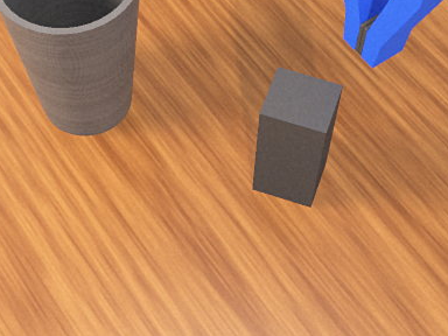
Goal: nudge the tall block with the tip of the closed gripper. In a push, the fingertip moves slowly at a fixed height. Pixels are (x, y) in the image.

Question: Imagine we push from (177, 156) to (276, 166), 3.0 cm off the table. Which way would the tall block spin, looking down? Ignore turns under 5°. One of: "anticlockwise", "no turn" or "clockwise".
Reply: anticlockwise
